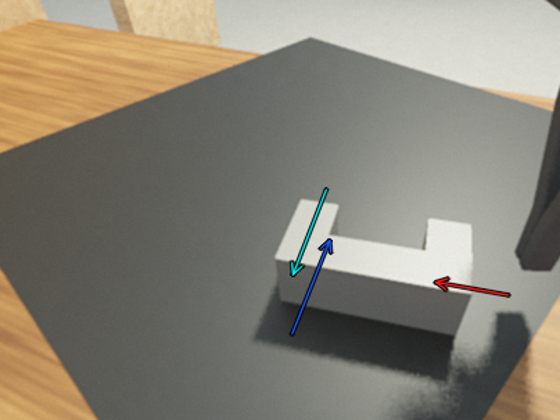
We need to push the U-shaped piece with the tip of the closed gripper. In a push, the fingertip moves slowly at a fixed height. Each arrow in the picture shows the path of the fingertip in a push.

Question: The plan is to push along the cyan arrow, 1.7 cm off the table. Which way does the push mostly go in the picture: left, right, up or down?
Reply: down

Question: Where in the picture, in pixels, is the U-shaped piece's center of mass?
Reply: (372, 269)

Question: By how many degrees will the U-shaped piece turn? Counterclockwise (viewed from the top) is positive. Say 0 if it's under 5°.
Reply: 42
